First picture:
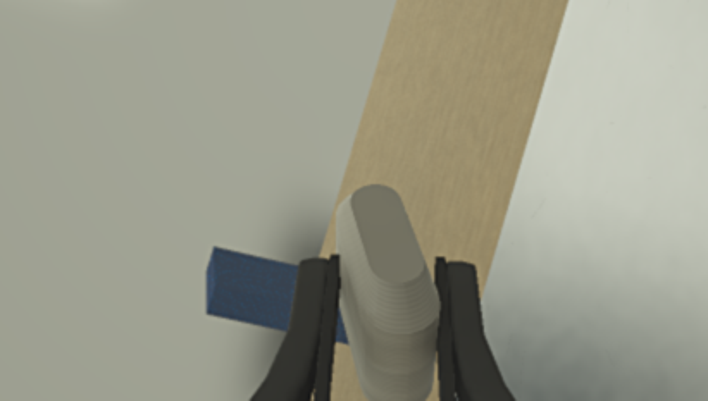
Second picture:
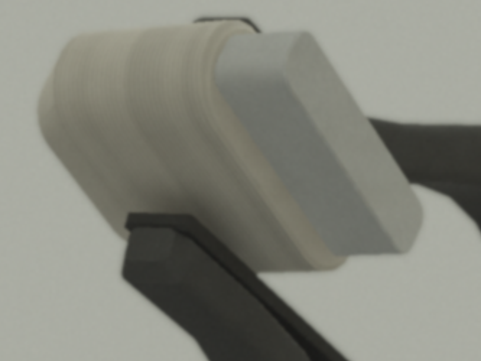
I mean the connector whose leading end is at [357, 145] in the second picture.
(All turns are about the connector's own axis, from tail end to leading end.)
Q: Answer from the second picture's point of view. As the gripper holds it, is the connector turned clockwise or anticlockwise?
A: Clockwise
